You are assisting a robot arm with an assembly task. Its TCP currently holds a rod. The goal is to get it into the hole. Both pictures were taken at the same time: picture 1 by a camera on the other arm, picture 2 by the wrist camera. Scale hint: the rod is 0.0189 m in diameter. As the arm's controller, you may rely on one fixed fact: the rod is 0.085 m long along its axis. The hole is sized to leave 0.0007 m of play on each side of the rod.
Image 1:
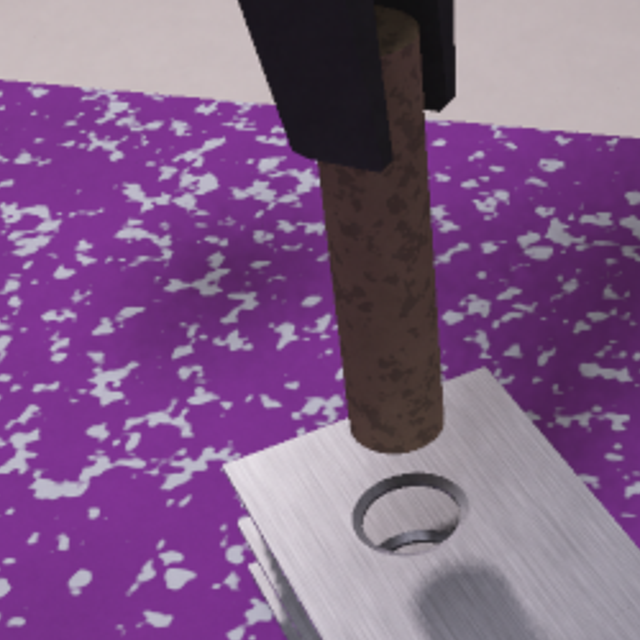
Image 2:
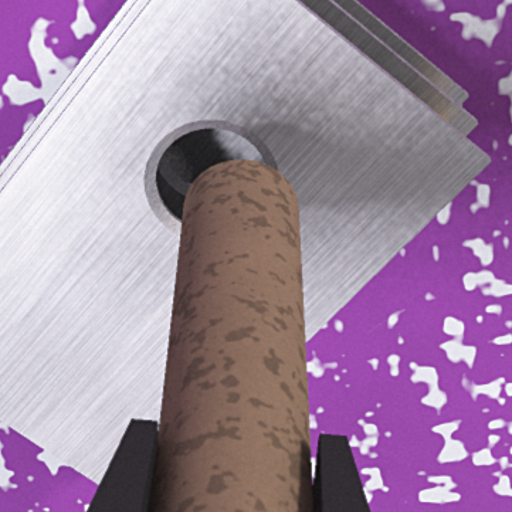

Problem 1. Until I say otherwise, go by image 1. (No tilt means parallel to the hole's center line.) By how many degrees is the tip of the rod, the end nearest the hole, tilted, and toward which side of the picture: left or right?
2° to the left

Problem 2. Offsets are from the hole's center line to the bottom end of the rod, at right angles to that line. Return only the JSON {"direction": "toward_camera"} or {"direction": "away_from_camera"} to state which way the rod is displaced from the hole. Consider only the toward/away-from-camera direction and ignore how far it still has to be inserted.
{"direction": "away_from_camera"}

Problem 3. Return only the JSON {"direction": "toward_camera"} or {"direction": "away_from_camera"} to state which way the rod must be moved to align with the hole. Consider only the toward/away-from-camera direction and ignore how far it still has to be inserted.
{"direction": "toward_camera"}

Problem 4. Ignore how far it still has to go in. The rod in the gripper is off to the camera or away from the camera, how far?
Away from the camera, 6.9 mm.
